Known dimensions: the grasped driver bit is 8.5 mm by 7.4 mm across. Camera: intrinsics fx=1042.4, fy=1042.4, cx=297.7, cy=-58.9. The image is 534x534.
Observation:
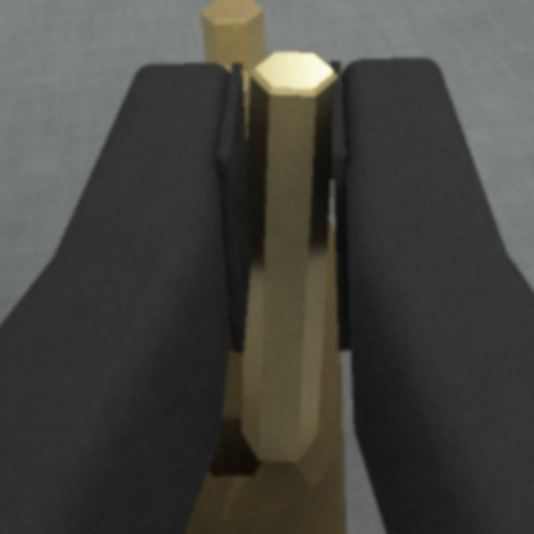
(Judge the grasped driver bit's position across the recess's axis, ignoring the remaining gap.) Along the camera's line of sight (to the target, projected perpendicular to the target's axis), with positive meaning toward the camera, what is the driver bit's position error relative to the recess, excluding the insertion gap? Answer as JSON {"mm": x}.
{"mm": 2.1}
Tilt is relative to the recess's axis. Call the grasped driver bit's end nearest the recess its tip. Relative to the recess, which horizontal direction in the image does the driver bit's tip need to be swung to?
Right
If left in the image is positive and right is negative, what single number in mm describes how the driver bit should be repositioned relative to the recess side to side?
+5.1 mm
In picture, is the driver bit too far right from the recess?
Yes
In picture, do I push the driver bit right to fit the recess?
No
